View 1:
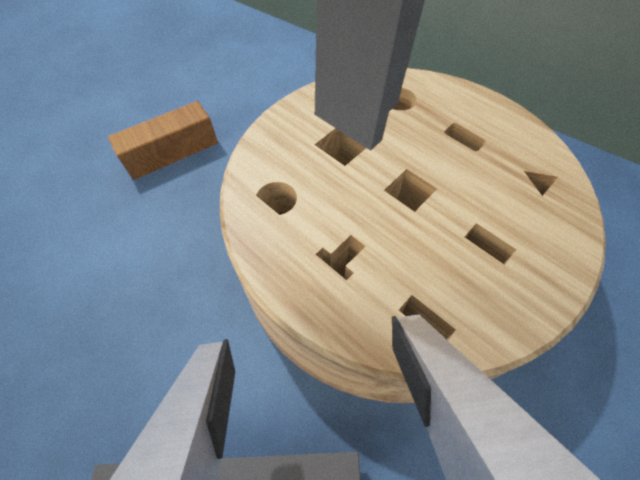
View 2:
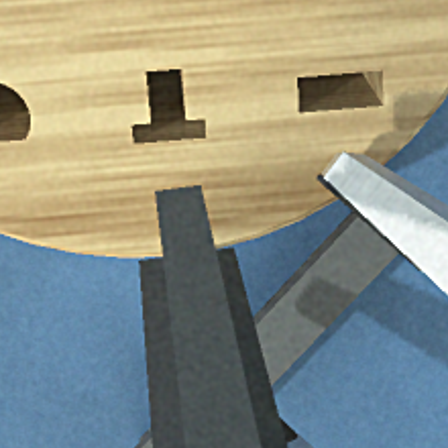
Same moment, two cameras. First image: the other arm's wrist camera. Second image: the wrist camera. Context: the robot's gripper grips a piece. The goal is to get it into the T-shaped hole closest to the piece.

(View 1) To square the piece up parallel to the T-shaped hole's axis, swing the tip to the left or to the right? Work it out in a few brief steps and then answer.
Tip at x=363, y=115
20 mm back along its center line: x=380, y=17
If it were straight, that would be at x=375, y=17
The difference has a component of 4.3 px to the right
At about 6.27 px/mm, that's 4.3 / 6.27 = 0.7 mm
Its rear end leans asin(0.7 / 20) = 2° that way, so its tip points to the left
Answer: Right
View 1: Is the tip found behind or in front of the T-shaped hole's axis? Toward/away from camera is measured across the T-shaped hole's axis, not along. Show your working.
View 1: tip at x=363, y=115, T-shaped hole at x=344, y=253
View 2: tip at x=183, y=231, T-shaped hole at x=166, y=106
Let g be the gap along the axis, d the offset away from view 1's camera, and s the offset to the right in view 1
s ≈ 0.6 mm
In view 1 it looks 28.7 mm out along the axis: 0.47 g + 0.88 d = 28.7
In view 2 it looks 18.9 mm out along the axis: 0.3 g - 0.77 d - 0.56 s = 18.9
Solving: g = 62.4 mm, d = -0.7 mm
Answer: In front
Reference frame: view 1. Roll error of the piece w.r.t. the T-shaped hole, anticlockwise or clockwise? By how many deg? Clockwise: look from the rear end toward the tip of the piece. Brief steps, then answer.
Across its tip, its midline runs from x=338, y=99 to x=390, y=131
Matched to the T-shaped hole, that would run from x=339, y=99 to x=389, y=132
So it's rolled about 2° anticlockwise
Answer: 2° anticlockwise
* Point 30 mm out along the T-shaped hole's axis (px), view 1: x=350, y=203
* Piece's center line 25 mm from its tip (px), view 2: x=195, y=303
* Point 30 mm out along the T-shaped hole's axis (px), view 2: x=171, y=157
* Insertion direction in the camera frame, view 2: [-0.10, -0.39, 0.92]
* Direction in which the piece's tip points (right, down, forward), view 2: [-0.13, -0.37, 0.92]
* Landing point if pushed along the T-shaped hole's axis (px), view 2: x=172, y=107
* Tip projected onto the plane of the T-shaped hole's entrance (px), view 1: x=346, y=255
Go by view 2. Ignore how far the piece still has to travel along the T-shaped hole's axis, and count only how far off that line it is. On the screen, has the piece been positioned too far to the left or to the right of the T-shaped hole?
It has been positioned too far to the right.
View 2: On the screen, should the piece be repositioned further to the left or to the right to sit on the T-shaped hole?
It should be repositioned further to the left.
